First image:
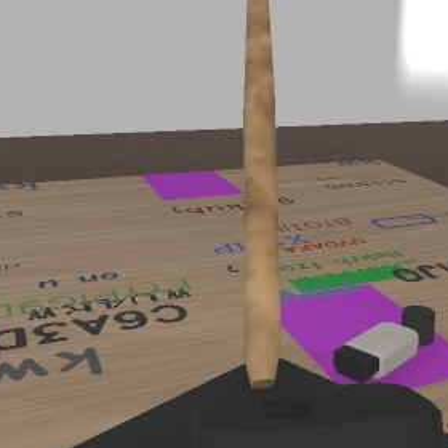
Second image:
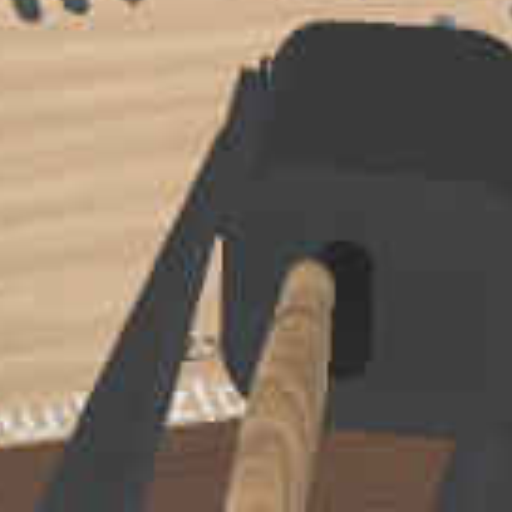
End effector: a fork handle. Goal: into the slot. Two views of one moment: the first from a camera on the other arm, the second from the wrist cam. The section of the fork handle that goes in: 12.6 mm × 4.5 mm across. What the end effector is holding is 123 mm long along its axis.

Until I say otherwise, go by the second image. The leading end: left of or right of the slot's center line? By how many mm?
3 mm left

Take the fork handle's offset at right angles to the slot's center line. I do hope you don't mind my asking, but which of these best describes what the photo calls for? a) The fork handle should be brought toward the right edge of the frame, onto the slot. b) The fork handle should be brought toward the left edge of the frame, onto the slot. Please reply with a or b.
a

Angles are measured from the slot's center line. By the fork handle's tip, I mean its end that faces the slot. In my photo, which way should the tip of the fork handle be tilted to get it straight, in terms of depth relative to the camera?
Toward the camera

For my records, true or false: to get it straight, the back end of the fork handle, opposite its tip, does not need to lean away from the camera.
False
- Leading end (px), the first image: (262, 384)
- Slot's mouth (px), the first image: (286, 408)
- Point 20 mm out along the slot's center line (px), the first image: (282, 251)
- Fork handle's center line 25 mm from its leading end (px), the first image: (260, 203)
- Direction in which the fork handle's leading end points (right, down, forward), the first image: [0.09, 0.87, -0.48]
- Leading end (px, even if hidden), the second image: (308, 324)
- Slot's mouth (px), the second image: (342, 309)
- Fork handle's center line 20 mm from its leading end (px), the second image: (293, 384)
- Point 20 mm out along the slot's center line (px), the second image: (322, 442)
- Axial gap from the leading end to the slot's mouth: 3 mm
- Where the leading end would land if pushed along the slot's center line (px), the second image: (311, 305)
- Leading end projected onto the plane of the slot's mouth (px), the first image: (263, 410)
